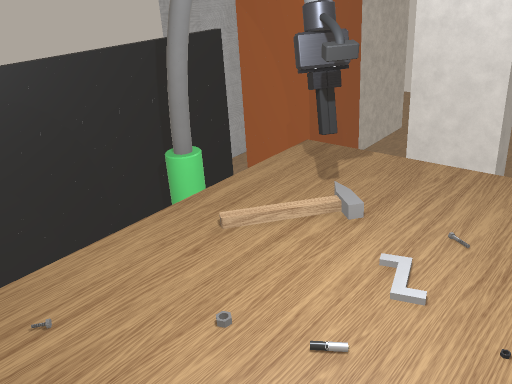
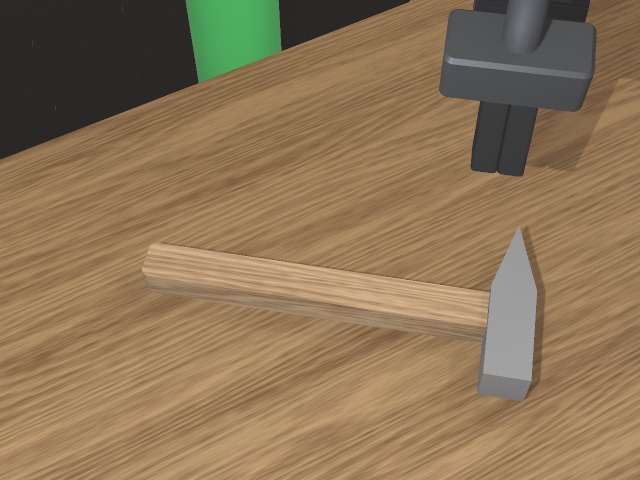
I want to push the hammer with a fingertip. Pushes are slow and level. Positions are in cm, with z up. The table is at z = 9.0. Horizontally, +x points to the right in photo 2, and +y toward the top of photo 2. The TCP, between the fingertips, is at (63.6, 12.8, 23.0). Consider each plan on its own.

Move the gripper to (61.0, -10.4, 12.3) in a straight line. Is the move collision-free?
Yes.

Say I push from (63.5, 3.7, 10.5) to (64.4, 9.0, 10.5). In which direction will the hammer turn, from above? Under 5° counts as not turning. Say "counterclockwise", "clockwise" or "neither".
neither

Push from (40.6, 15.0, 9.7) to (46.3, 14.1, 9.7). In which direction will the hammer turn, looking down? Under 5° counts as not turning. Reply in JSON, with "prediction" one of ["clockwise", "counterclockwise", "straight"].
{"prediction": "straight"}

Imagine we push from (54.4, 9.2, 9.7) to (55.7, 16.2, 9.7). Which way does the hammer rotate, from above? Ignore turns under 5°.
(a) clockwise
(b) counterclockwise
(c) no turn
a

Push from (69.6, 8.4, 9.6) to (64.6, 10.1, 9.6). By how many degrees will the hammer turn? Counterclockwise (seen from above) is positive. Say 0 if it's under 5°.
0

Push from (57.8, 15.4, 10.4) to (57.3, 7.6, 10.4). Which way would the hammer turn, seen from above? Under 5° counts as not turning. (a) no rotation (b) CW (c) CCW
c
